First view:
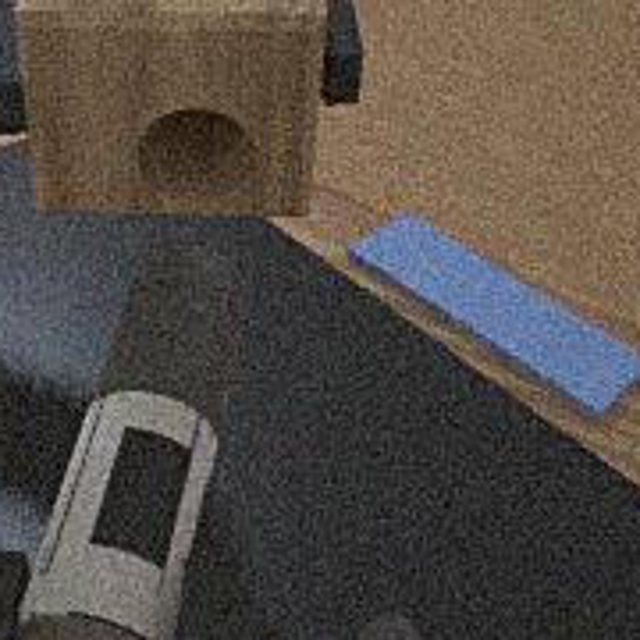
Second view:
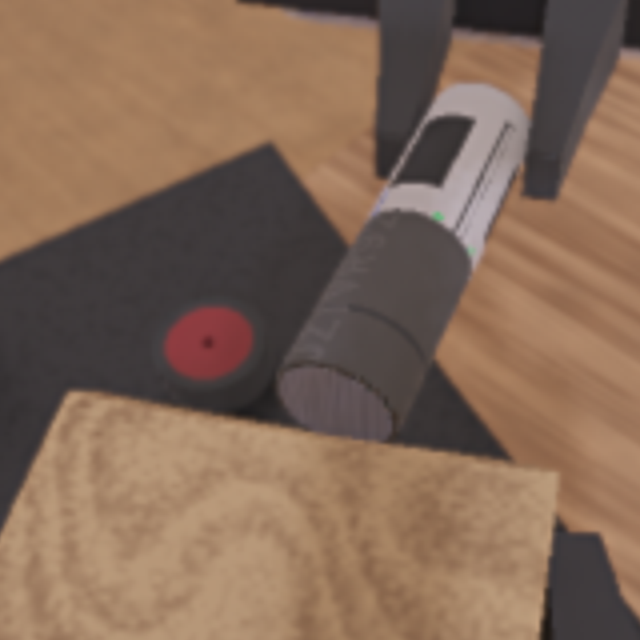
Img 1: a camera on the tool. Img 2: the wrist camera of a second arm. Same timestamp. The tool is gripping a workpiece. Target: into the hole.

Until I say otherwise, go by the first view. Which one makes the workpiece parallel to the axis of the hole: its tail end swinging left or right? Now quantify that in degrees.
right, 10 degrees

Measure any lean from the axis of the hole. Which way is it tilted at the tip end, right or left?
right

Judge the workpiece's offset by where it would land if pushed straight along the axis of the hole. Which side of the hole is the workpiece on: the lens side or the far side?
the far side

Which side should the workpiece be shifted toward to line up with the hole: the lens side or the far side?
the lens side

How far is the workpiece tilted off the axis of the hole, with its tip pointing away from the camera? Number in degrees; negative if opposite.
0
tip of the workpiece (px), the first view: (194, 279)
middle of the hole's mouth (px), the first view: (195, 156)
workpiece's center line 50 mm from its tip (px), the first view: (118, 547)
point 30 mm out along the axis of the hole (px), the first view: (193, 276)
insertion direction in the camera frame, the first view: [0.02, -0.60, 0.80]
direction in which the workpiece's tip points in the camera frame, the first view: [0.19, -0.58, 0.79]
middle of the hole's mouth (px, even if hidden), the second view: (287, 547)
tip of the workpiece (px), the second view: (335, 408)
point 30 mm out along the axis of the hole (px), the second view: (342, 360)
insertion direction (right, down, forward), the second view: [-0.18, 0.57, -0.80]
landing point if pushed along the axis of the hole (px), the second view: (289, 567)
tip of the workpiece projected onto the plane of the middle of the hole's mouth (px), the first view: (196, 179)

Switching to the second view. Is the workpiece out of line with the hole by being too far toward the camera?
No

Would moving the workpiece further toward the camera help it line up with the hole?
Yes
